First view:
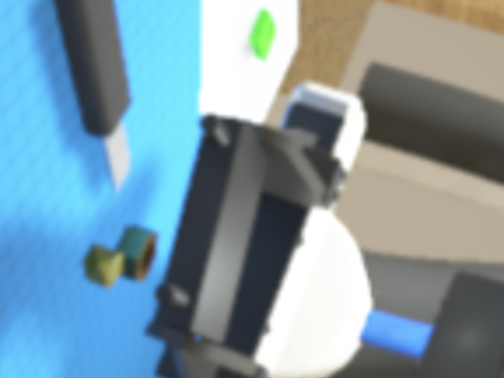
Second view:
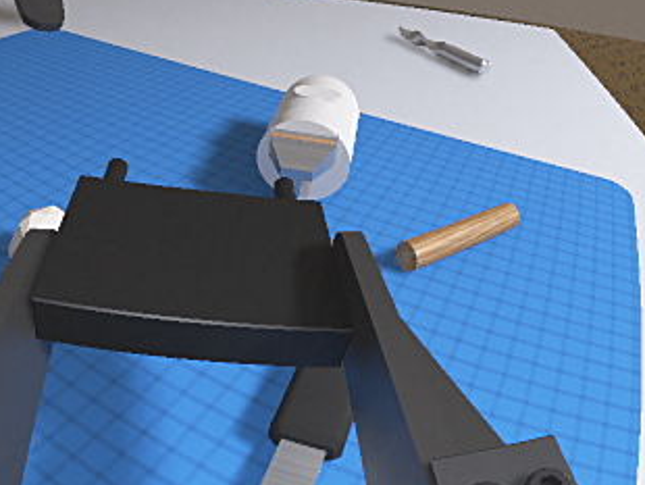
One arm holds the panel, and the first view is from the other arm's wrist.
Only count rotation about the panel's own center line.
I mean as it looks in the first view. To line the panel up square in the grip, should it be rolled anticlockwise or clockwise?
clockwise
